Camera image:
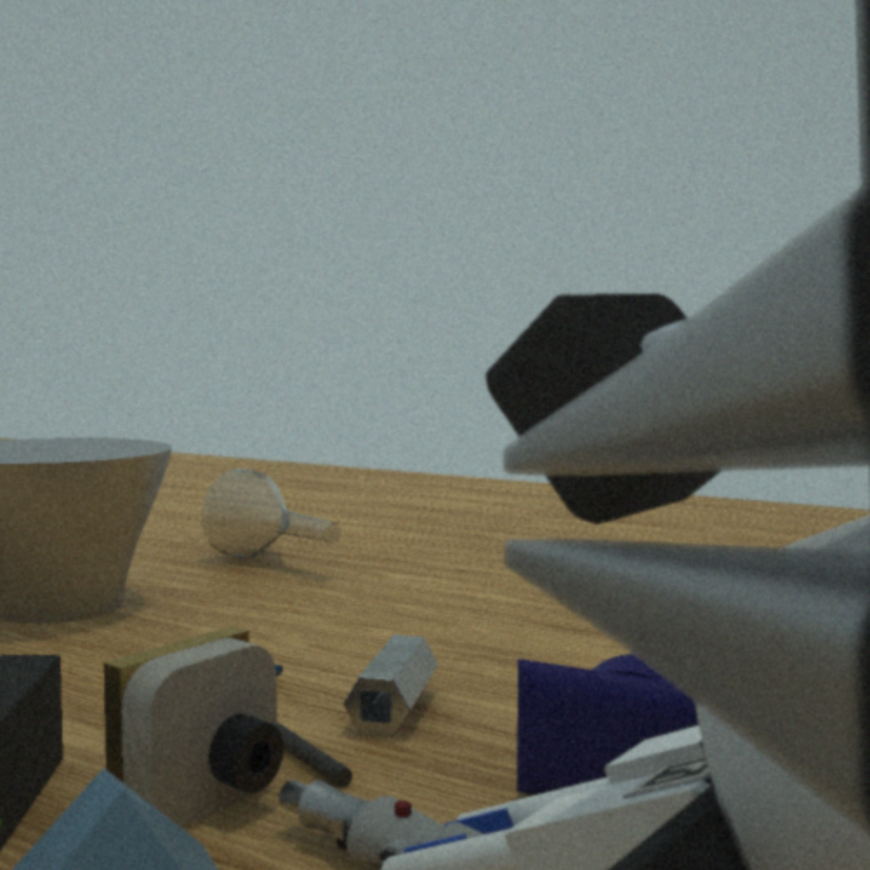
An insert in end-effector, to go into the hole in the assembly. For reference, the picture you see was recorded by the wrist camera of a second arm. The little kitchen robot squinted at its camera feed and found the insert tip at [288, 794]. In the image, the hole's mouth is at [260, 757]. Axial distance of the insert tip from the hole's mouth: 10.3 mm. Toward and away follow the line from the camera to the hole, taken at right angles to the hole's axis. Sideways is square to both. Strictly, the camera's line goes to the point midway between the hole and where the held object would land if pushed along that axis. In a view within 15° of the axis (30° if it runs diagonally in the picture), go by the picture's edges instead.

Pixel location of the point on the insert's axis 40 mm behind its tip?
[413, 841]
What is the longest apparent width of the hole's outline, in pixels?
33 px
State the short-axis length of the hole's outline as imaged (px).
21 px
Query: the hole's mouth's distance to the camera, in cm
29.5 cm
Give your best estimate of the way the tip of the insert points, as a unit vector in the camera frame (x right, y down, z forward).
[-0.76, -0.06, 0.65]
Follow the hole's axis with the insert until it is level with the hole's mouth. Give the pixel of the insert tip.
[259, 783]
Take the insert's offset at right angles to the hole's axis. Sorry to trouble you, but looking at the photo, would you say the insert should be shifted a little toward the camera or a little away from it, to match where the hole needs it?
toward
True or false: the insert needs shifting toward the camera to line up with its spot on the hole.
True
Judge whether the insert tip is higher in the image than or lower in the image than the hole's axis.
Lower
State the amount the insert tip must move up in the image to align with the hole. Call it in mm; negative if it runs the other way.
6.1
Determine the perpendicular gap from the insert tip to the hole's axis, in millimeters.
6.9 mm
